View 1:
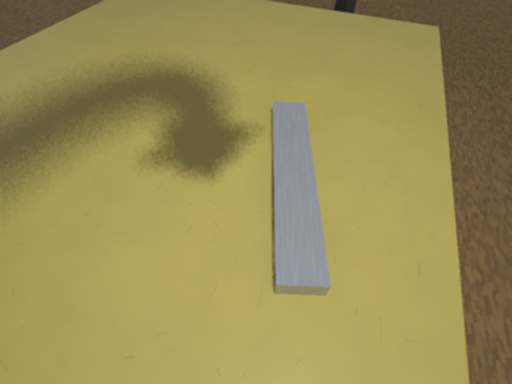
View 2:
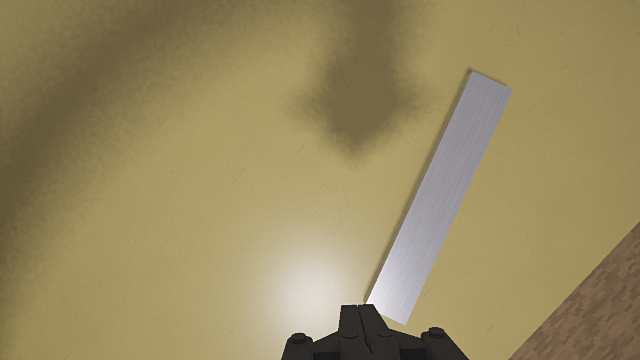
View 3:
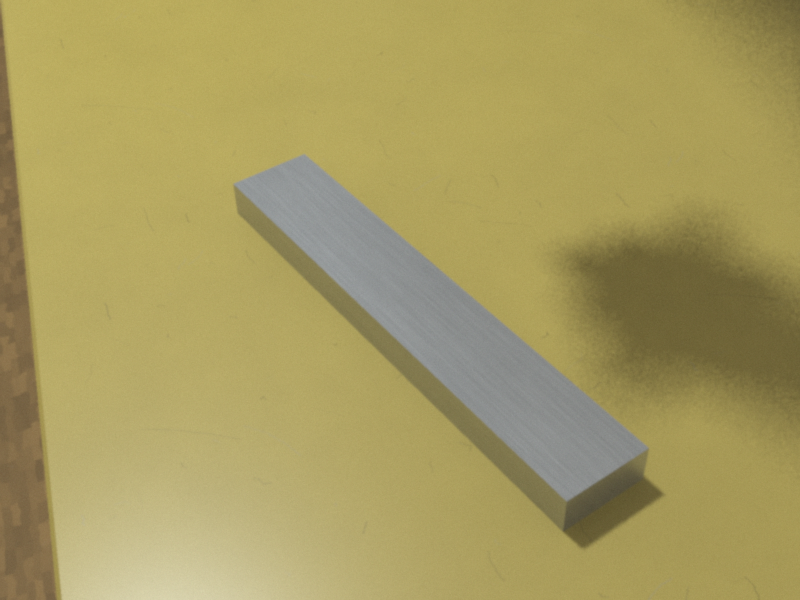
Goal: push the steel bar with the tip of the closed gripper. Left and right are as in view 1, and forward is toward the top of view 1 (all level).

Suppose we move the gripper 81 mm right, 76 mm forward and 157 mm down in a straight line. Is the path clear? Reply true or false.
true
